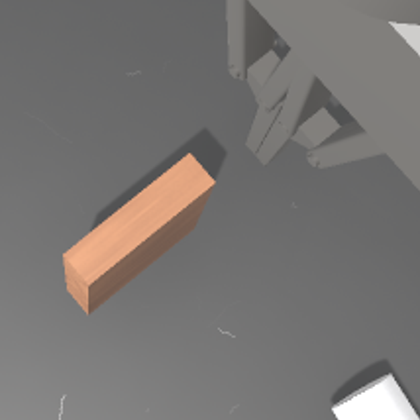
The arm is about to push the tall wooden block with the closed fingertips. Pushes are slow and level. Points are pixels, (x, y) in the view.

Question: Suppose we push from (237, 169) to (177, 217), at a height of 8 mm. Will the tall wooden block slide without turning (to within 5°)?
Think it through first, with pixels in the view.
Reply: In the view, it goes mostly left.
The center of mass is at (134, 240). Projected to the push's height, it's at (131, 255).
The push's line passes through the center of mass.
Pushing left, through the center of mass, slides it with almost no turn.
Answer: Yes.
